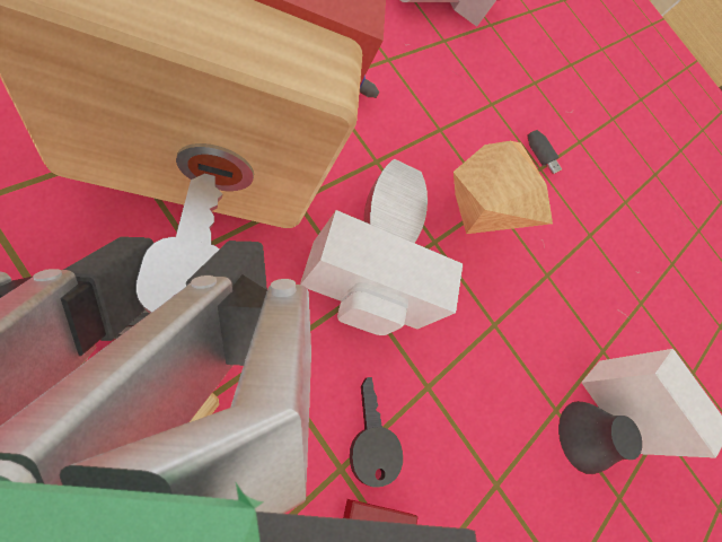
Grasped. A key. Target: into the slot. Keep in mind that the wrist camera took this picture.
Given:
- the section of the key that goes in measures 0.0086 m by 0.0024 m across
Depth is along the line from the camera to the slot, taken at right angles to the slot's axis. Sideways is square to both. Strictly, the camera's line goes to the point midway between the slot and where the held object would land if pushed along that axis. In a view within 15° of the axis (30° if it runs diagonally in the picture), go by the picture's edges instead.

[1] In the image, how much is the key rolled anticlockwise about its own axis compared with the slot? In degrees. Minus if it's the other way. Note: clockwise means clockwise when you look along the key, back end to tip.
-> 0
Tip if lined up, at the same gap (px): (213, 180)

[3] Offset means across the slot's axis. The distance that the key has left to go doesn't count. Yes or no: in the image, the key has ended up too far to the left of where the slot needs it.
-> Yes

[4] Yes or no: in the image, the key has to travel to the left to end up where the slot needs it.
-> No
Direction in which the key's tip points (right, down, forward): [0.07, -0.93, 0.37]
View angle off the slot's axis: 58°
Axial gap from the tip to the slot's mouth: 0.0030 m
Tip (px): (209, 177)
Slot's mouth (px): (215, 170)
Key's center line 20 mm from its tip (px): (193, 243)

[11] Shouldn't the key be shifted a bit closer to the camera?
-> No

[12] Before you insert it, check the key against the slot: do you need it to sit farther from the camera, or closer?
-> Farther

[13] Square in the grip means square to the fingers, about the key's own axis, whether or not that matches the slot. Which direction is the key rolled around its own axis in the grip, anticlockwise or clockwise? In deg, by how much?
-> 25° clockwise
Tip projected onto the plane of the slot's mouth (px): (211, 167)
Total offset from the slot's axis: 0.0014 m
